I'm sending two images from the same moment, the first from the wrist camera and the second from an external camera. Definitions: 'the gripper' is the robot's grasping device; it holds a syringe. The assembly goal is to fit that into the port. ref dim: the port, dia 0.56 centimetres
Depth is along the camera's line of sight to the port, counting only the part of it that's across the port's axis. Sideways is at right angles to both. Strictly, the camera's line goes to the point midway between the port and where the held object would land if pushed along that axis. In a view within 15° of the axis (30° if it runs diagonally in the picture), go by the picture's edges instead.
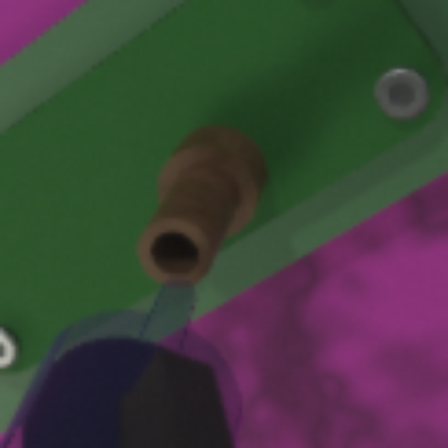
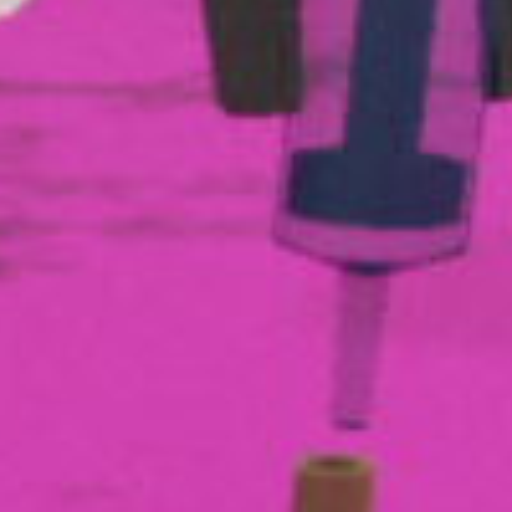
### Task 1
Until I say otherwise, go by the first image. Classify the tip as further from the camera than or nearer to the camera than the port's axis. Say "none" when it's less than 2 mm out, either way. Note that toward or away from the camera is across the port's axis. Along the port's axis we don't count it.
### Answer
Further

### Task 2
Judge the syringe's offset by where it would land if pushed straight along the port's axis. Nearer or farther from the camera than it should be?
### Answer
farther

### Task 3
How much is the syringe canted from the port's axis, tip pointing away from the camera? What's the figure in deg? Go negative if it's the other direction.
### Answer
-4

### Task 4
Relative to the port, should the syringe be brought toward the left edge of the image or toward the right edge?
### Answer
It should be brought toward the left edge.

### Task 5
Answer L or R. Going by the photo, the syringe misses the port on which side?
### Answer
R
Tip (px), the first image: (178, 293)
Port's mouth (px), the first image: (174, 253)
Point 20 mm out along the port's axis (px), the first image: (130, 337)
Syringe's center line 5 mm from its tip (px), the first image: (169, 317)
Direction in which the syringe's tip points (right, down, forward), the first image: [0.22, -0.43, 0.87]
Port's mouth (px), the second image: (334, 463)
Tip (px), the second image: (348, 425)
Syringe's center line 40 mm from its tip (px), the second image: (390, 56)
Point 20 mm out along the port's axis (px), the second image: (348, 284)
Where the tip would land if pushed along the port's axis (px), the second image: (346, 455)
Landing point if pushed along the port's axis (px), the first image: (185, 280)
